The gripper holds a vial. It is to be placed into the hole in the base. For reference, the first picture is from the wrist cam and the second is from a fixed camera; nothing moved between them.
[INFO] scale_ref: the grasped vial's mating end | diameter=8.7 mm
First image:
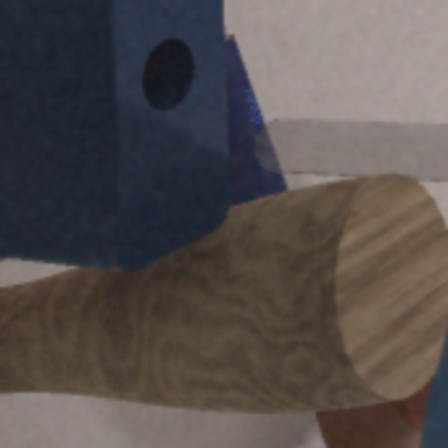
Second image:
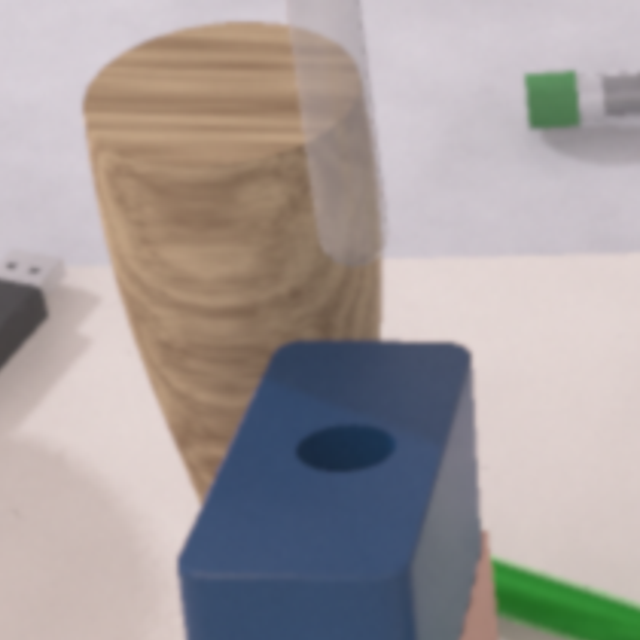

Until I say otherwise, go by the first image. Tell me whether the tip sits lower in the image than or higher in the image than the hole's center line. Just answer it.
Lower
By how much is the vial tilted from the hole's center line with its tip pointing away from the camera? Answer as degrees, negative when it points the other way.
-3
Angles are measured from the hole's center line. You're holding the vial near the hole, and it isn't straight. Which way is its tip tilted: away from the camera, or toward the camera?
toward
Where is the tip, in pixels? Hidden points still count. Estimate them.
(260, 143)
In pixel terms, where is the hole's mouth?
(169, 74)
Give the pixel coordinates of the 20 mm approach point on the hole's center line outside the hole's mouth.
(258, 76)
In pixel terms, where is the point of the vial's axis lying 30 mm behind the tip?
(416, 151)
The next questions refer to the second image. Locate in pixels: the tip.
(357, 262)
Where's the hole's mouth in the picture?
(346, 447)
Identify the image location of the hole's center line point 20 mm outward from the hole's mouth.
(334, 303)
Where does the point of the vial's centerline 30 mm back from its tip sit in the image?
(327, 33)
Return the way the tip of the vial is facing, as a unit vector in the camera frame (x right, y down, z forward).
[0.05, 0.91, 0.42]
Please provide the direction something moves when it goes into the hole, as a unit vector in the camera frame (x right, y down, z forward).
[-0.01, 0.90, 0.43]
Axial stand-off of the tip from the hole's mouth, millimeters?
21 mm
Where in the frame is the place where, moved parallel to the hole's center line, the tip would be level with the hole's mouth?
(368, 406)
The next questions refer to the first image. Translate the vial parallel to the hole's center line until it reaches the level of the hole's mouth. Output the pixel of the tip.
(166, 138)
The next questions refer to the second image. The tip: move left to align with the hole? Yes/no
Yes
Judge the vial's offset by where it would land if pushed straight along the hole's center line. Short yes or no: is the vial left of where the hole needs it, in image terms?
No
